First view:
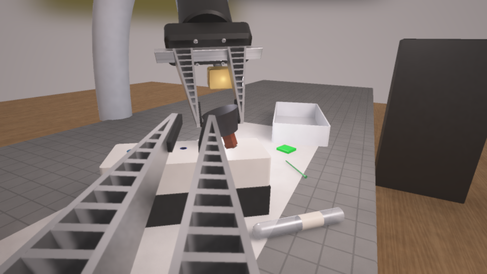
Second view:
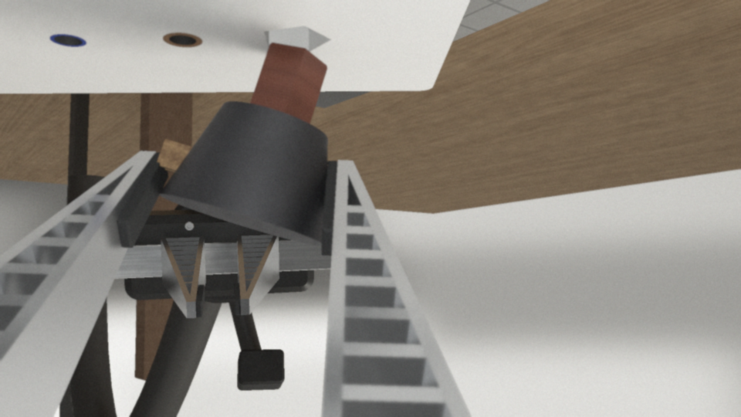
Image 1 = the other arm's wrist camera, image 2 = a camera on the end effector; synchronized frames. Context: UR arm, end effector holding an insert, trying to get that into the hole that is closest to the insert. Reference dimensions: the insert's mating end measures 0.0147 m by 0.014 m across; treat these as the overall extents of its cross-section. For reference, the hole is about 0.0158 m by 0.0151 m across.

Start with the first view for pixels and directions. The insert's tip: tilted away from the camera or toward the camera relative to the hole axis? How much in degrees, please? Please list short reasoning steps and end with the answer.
If it were straight, the insert would be seen about 69° from end-on
It's seen about 68° from end-on
Its back end leans 69 - 68 = 1° toward the camera, so its tip points away from the camera
Answer: 1° away

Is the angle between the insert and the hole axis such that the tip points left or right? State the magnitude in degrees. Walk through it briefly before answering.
Tip at (231, 146)
30 mm back along its center line: (223, 121)
If it were straight, that would be at (231, 119)
The difference has a component of 8.5 px left
At about 0.94 px/mm, that's 8.5 / 0.94 = 9.0 mm
Its back end leans asin(9.0 / 30) = 17° that way, so its tip points right
Answer: 17° right

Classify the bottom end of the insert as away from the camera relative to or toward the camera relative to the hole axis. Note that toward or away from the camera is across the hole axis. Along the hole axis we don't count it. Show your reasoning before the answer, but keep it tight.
The first view: tip at (231, 146), hole at (230, 145)
The second view: tip at (297, 56), hole at (295, 39)
Let g be the gap along the axis, d the offset away from the first view's camera, and s the offset to the right in the first view
s ≈ 0.9 mm
In the first view it looks 0.0 mm out along the axis: 0.93 g + 0.36 d = 0.0
In the second view it looks 3.9 mm out along the axis: 0.93 g - 0.37 d + 0.03 s = 3.9
Solving: g = 2.1 mm, d = -5.3 mm
Answer: toward

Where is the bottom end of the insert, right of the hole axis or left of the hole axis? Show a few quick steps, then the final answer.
Tip at (231, 146), hole at (230, 145)
Gap along the axis ≈ 2.0 mm
Pushed straight in, it lands at (231, 147)
Its miss has a component of 0.8 px right
Scale that way ≈ 0.89 px/mm
Offset = 0.8 / 0.89 = 0.9 mm
Answer: right
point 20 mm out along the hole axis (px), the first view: (230, 129)
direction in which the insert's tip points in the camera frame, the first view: [0.28, 0.89, 0.35]
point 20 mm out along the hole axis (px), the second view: (296, 124)
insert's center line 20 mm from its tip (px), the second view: (272, 134)
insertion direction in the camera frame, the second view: [-0.02, -0.99, 0.12]
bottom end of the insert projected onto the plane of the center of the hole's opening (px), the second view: (297, 48)
